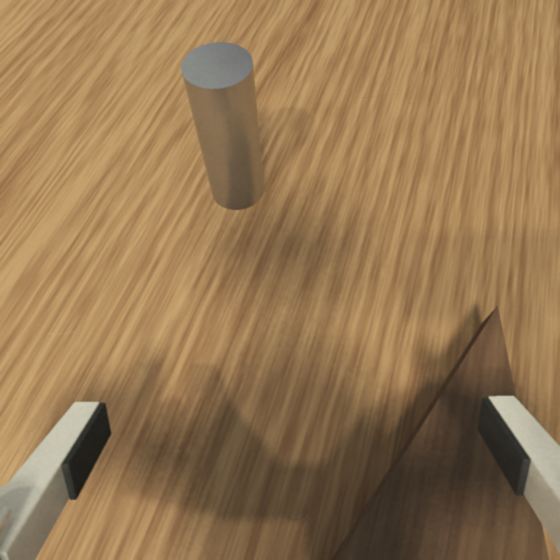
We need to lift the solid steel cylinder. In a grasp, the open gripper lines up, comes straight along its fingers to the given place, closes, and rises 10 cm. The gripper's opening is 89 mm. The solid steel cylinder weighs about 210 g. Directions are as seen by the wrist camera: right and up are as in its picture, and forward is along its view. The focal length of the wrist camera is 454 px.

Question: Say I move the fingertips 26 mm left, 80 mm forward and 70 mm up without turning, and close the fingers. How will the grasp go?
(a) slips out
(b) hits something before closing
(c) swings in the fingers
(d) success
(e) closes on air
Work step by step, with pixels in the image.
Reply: Open fingertips: (119, 191) and (332, 186)
Their height above the table: 10 mm
Way in: clear.
The fingers overlap it by 8 mm from their tips.
They meet a corner or a slope.
That's too steep for friction to hold.
Answer: a
